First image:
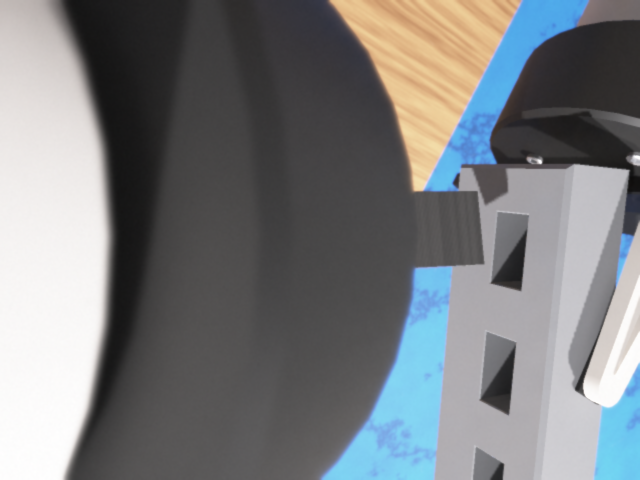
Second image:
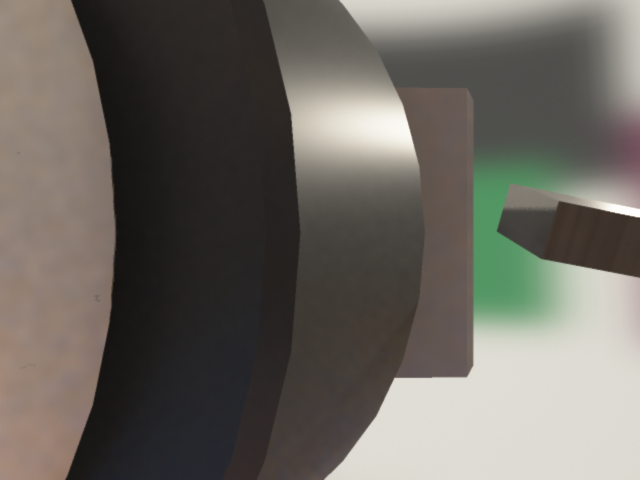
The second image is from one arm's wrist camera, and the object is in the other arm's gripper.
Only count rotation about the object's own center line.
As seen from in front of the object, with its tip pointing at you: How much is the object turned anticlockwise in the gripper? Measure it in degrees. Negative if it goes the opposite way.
-6.4
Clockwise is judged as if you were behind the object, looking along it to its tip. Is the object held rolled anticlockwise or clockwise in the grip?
Anticlockwise
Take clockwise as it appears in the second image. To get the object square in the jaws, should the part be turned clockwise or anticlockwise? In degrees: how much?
6.4 degrees anticlockwise
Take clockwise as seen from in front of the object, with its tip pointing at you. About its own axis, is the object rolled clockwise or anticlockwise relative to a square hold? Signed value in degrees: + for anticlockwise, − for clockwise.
-6.4
